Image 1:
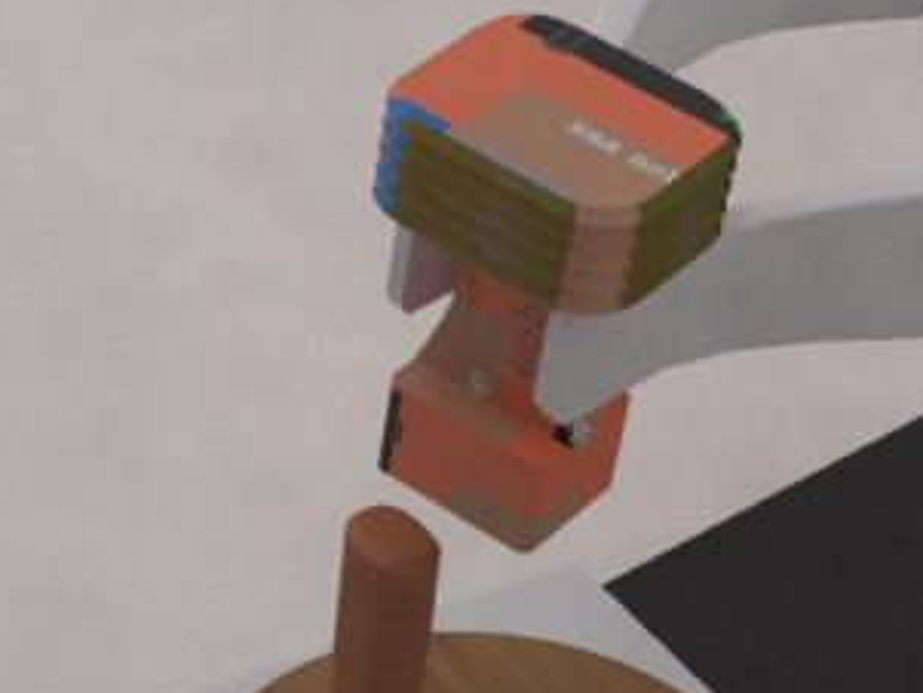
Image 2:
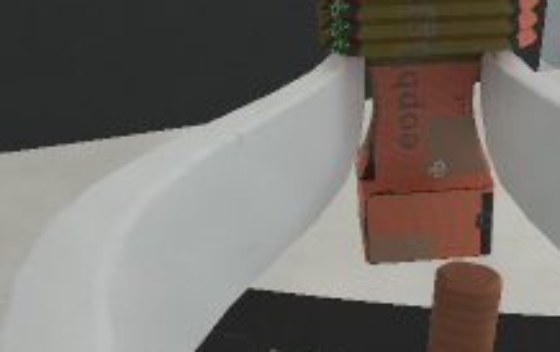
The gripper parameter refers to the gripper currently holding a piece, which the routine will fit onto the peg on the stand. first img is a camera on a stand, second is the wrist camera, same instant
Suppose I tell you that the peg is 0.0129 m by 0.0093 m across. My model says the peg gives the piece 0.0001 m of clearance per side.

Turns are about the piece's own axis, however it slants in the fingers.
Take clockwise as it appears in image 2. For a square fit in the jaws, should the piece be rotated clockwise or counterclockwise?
clockwise
